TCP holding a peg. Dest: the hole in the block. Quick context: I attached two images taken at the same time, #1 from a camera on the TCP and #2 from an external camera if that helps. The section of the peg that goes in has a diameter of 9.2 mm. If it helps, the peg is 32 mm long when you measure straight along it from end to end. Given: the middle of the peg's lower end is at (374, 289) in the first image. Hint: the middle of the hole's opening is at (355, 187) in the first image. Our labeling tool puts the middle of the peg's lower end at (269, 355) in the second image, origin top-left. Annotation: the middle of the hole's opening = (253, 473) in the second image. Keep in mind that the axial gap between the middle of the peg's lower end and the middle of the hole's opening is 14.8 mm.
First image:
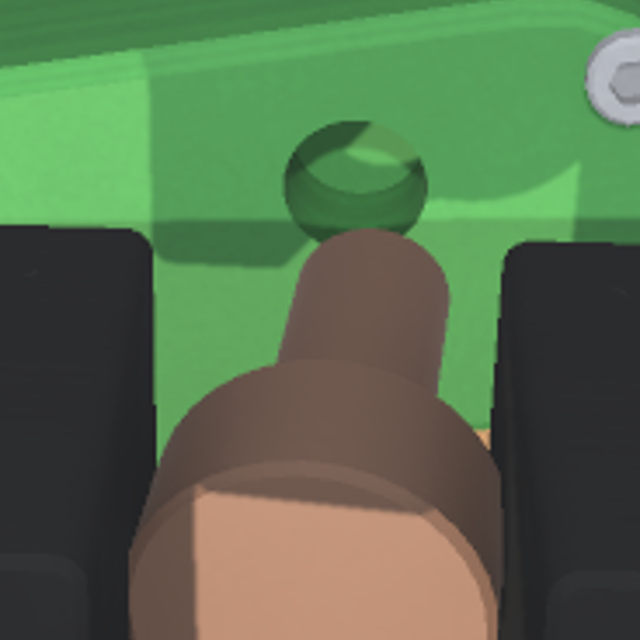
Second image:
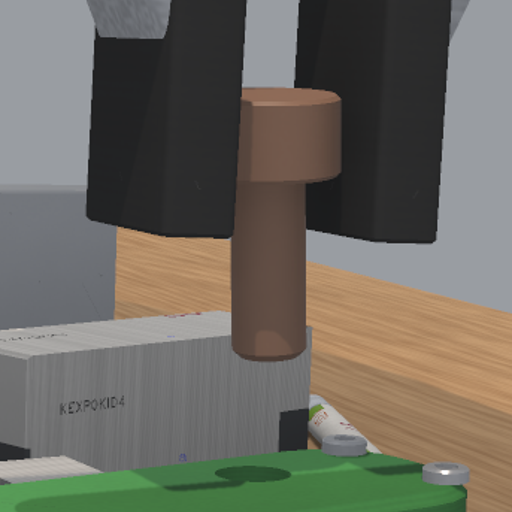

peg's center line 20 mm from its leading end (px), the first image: (336, 476)
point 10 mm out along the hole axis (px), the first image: (350, 254)
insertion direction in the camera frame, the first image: [0.04, -0.52, 0.85]
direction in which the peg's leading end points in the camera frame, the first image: [0.11, -0.55, 0.83]
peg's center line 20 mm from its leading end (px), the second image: (267, 195)
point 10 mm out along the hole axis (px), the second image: (256, 394)
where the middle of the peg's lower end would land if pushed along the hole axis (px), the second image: (264, 472)
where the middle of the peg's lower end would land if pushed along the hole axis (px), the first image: (380, 187)
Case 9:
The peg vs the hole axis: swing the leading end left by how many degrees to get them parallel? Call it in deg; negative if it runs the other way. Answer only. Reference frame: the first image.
+4
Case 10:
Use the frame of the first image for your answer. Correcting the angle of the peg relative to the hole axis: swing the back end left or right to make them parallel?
right
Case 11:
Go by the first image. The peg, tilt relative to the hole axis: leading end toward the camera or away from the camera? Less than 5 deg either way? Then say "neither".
neither
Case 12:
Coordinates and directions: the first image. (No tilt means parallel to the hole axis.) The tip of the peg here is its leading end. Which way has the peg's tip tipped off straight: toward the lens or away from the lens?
Toward the lens, by 3°.
